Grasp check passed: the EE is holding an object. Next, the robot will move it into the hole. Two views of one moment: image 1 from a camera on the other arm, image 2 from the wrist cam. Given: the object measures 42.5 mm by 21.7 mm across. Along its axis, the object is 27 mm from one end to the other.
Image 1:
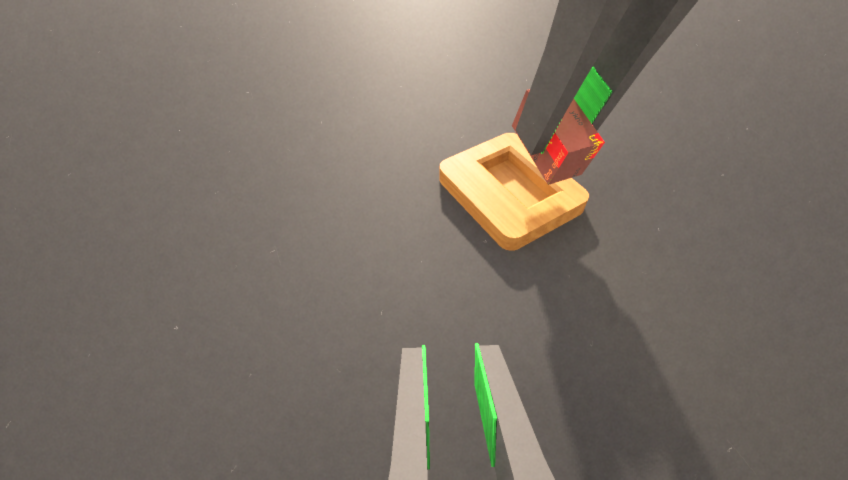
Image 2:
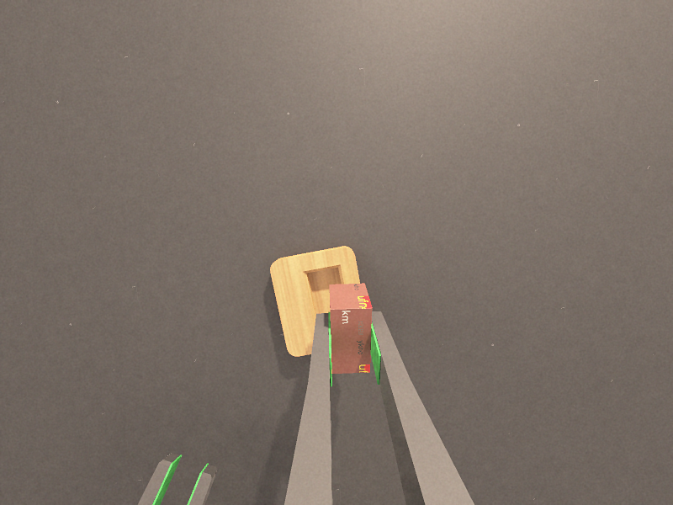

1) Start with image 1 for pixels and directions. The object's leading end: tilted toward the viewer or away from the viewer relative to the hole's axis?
Away
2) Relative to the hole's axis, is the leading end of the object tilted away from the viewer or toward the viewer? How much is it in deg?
9.2° away
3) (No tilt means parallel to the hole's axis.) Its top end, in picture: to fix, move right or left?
left
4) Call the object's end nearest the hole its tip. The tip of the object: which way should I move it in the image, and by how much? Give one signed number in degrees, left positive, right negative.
-9.8°
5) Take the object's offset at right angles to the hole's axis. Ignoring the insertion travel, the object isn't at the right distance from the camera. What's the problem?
It's too far from the camera.
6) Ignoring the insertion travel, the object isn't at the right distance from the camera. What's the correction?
Bring it closer to the camera.
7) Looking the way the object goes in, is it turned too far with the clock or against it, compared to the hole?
With it
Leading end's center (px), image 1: (545, 149)
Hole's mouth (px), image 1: (518, 175)
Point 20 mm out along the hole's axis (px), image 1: (524, 148)
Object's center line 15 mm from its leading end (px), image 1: (555, 131)
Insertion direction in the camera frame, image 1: [0.01, 0.63, 0.77]
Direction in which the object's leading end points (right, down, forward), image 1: [-0.11, 0.46, 0.88]
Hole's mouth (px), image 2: (328, 300)
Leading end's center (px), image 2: (347, 313)
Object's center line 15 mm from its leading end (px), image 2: (349, 328)
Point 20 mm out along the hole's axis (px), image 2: (327, 310)
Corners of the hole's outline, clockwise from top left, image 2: (306, 273), (338, 267), (349, 327), (318, 332)
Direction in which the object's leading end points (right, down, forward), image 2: [-0.03, -0.33, 0.94]
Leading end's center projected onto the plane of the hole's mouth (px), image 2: (346, 304)
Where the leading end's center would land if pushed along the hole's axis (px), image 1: (539, 172)
